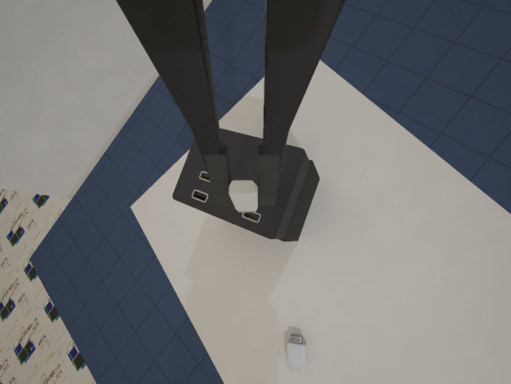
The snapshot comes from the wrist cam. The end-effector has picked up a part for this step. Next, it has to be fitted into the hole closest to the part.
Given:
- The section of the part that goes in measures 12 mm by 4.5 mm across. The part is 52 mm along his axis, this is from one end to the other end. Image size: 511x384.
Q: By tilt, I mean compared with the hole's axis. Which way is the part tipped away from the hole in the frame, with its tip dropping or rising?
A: dropping
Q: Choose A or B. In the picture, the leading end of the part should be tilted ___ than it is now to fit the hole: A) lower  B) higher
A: B
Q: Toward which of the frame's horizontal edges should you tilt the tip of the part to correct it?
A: Toward the top edge
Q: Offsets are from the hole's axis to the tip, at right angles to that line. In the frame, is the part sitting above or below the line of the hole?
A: Above
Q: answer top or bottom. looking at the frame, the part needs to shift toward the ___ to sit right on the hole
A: bottom
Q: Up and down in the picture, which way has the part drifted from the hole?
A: Up
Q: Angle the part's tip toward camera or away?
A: toward
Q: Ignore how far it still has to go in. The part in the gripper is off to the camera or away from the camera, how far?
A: To the camera, 2.4 mm.
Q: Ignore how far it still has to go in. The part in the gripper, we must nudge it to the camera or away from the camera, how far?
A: Away from the camera, 2.4 mm.
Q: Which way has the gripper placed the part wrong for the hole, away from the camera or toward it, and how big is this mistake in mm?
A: Toward the camera, 2.4 mm.
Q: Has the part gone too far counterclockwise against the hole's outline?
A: Yes
